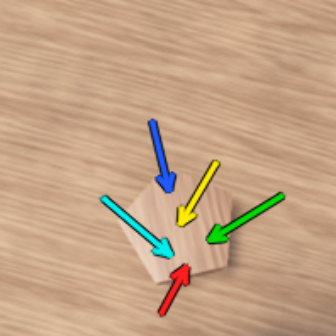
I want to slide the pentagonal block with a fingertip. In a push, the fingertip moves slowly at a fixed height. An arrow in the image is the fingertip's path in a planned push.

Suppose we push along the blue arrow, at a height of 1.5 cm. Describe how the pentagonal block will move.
It slides along with almost no turn.
